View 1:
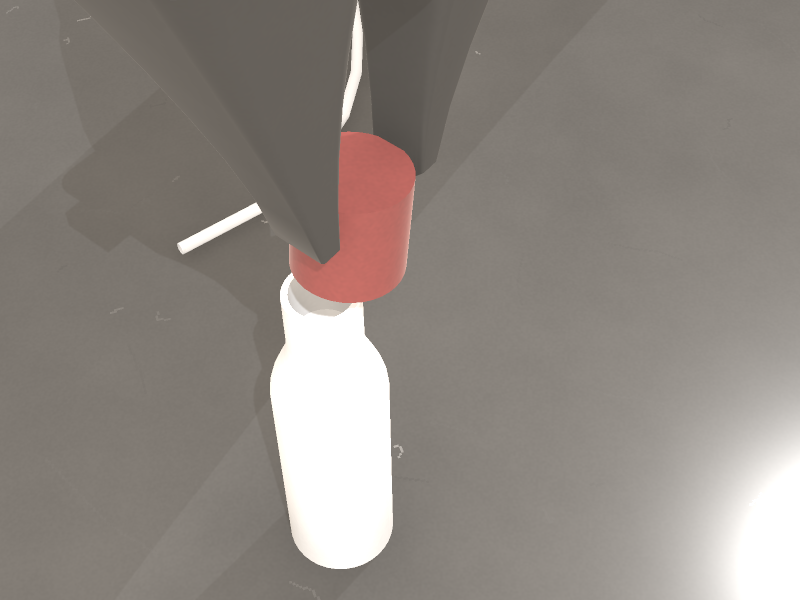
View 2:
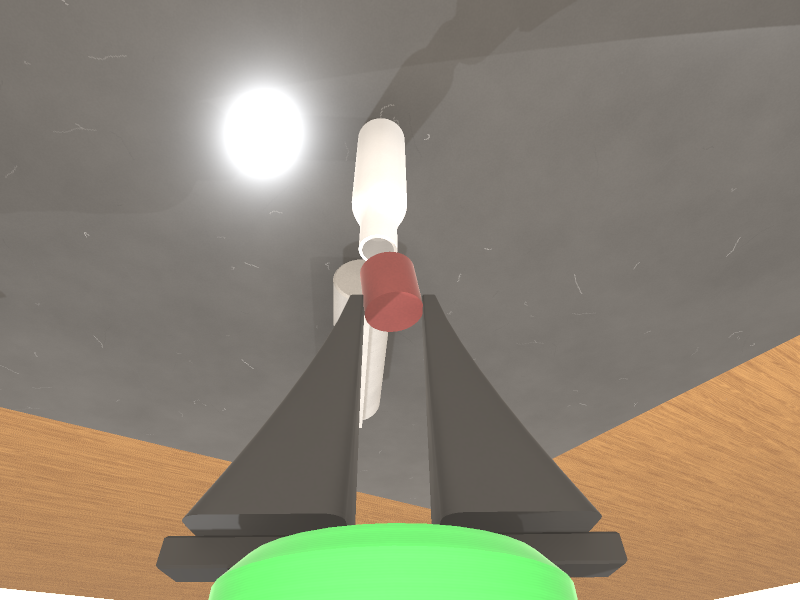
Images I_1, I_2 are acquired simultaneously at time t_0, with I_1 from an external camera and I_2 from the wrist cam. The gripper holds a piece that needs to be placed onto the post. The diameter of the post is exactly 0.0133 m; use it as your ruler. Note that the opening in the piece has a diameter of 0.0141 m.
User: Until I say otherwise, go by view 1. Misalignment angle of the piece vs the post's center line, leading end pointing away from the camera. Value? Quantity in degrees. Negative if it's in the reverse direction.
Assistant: -5

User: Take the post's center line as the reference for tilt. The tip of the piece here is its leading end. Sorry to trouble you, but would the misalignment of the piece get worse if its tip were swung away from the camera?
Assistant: No

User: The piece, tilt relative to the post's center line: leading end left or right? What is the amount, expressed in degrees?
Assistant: Left, 5°
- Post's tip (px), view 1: [321, 292]
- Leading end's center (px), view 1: [347, 261]
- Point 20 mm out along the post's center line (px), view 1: [313, 208]
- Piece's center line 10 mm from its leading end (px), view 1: [350, 214]
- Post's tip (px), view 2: [378, 250]
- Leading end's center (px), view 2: [387, 272]
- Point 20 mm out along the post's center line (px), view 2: [376, 292]
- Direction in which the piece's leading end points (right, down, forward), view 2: [-0.14, -0.72, 0.68]
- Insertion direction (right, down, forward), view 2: [-0.01, -0.72, 0.69]
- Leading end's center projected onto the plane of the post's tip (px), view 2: [387, 257]
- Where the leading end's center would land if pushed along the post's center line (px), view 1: [349, 290]
